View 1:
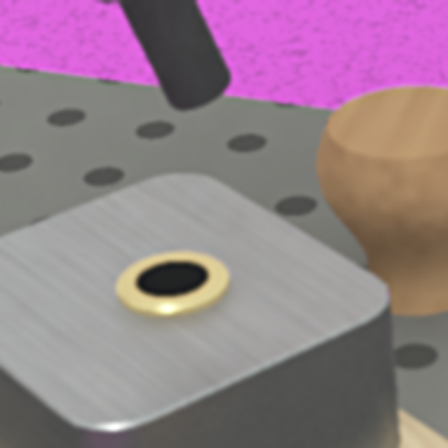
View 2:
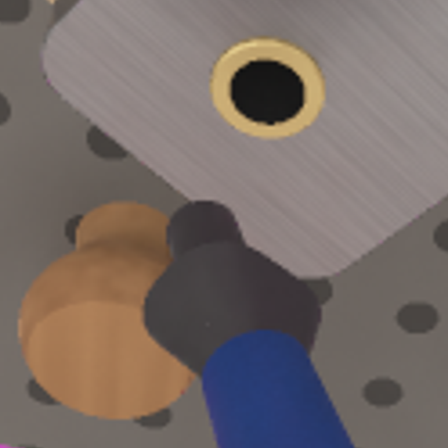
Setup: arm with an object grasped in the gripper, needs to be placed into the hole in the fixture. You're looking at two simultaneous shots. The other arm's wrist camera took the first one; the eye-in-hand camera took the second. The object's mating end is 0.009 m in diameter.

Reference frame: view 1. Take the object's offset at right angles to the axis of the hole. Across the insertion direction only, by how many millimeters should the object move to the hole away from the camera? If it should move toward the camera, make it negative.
-1.5 mm

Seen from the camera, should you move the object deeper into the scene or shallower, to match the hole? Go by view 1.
Shallower

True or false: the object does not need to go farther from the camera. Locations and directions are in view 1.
True

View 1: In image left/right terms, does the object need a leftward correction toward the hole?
Yes

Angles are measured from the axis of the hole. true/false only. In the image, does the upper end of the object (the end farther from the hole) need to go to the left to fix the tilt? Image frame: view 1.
false
